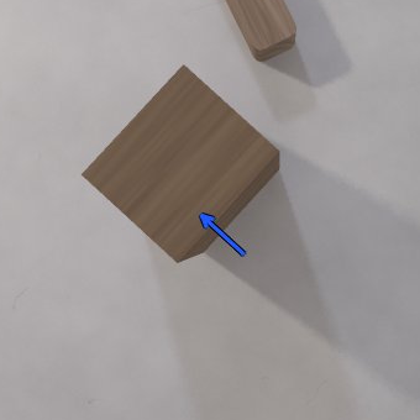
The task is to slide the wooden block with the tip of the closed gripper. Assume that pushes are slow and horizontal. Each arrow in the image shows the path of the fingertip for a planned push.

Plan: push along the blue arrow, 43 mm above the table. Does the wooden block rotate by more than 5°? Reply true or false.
true
